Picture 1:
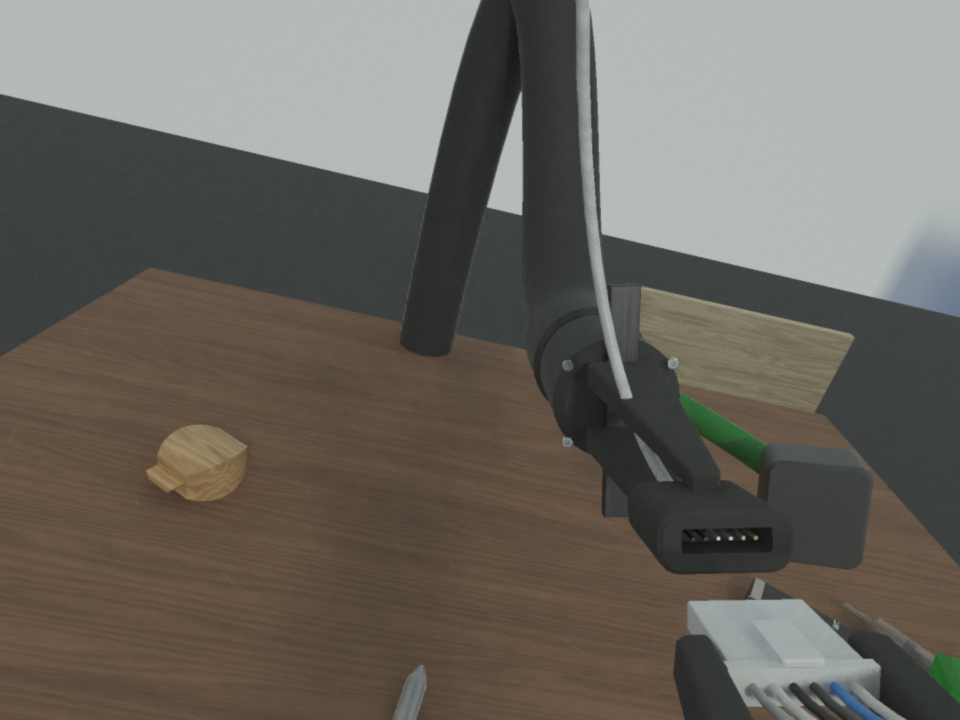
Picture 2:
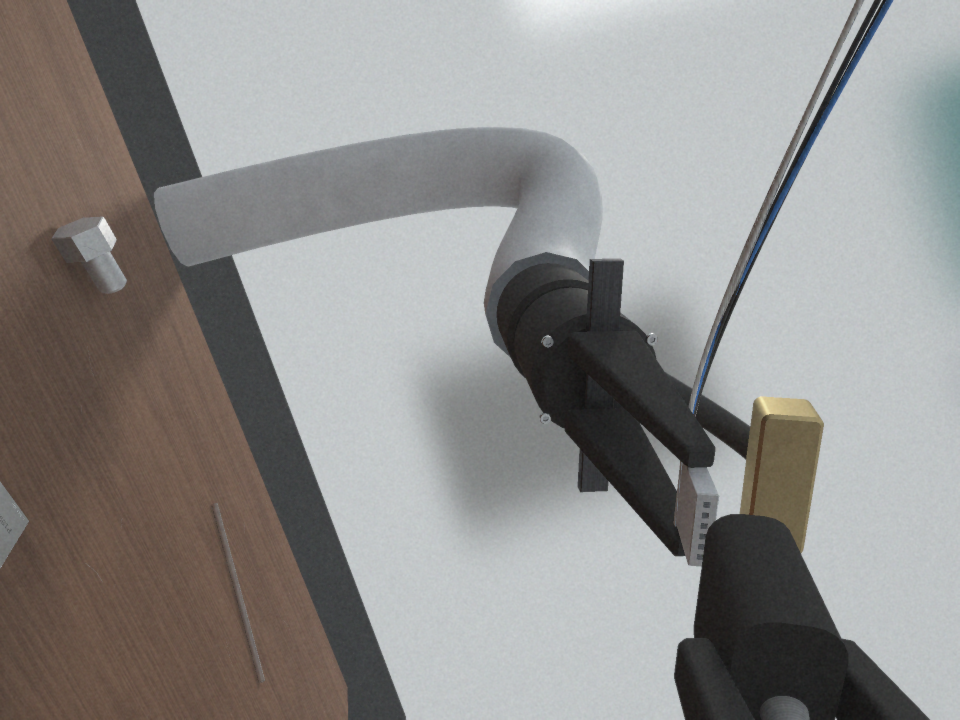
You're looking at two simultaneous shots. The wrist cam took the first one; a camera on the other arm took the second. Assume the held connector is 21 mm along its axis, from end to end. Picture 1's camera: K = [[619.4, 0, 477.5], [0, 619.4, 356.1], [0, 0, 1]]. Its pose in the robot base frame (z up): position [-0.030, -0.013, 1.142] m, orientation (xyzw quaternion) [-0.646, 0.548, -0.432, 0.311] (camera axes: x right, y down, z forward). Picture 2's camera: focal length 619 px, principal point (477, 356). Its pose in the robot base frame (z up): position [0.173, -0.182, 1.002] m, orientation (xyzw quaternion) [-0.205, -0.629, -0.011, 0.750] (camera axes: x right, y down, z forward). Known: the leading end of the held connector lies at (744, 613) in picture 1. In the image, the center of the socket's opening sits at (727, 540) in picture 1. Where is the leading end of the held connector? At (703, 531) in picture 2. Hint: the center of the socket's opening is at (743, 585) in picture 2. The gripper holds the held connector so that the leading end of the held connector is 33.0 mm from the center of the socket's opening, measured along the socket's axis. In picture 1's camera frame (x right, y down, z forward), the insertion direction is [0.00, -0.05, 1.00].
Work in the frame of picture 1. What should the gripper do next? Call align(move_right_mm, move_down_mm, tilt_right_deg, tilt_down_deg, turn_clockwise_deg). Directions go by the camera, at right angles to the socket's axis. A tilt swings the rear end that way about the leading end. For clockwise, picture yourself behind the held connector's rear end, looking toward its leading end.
align(10.0, -2.1, 1, -3, 0)

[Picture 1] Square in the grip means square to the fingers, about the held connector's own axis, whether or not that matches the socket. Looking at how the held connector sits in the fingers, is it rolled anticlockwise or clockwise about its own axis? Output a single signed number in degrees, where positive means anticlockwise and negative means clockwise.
0

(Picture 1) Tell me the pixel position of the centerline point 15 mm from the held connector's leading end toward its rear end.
(783, 662)

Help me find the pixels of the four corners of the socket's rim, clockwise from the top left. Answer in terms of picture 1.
(681, 529), (772, 527), (772, 552), (681, 554)

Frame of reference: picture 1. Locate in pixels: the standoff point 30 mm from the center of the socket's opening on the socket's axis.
(791, 595)

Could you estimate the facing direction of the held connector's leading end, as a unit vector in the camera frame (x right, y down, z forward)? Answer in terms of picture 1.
[0.01, -0.10, 0.99]

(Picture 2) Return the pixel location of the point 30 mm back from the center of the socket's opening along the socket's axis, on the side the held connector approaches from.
(718, 503)

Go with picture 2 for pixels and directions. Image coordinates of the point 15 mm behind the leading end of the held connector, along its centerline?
(692, 500)

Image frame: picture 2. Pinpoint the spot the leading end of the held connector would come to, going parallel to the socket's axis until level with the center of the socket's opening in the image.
(727, 625)

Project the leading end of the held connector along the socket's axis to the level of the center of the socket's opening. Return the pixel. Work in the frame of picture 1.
(684, 549)
